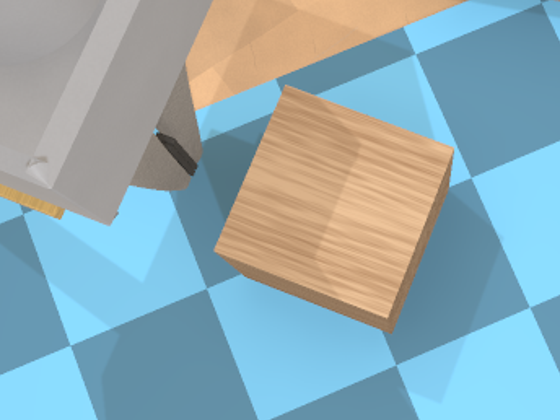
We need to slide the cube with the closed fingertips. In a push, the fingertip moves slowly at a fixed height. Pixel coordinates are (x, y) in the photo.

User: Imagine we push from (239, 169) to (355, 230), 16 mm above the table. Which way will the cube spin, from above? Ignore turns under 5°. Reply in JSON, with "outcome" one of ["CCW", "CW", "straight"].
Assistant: {"outcome": "straight"}

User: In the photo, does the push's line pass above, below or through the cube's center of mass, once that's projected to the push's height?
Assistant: Through it

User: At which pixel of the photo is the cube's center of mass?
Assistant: (342, 217)

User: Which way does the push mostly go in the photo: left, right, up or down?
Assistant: right
